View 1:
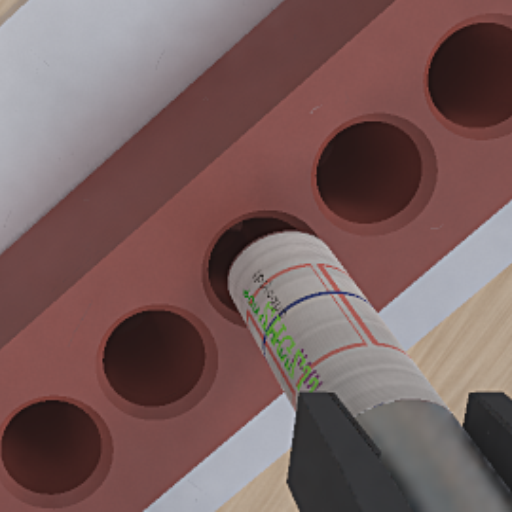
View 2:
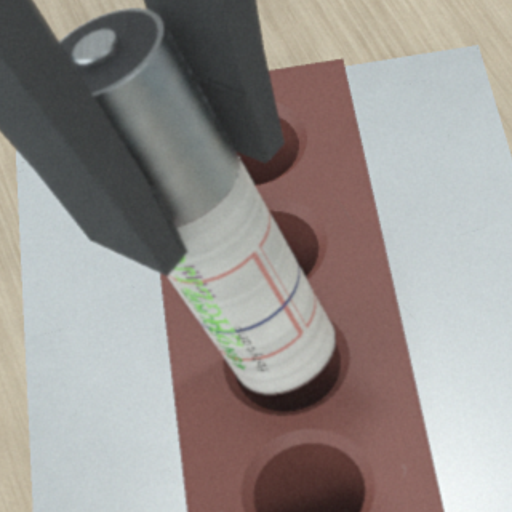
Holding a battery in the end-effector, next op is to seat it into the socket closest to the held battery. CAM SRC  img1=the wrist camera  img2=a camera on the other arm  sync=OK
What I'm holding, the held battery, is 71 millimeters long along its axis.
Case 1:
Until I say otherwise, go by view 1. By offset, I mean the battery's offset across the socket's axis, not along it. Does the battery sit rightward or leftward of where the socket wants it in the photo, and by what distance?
Rightward, 0.8 mm

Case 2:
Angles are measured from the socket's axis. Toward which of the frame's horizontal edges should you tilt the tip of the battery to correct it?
Toward the bottom edge

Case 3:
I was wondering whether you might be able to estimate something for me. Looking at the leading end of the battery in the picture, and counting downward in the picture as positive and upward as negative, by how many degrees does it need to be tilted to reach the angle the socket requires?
+18°

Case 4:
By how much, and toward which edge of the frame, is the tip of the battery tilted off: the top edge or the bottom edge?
18° toward the top edge

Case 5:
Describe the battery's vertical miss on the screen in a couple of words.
Too far up

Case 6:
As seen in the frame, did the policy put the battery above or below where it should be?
Above

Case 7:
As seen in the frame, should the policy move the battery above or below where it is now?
Below
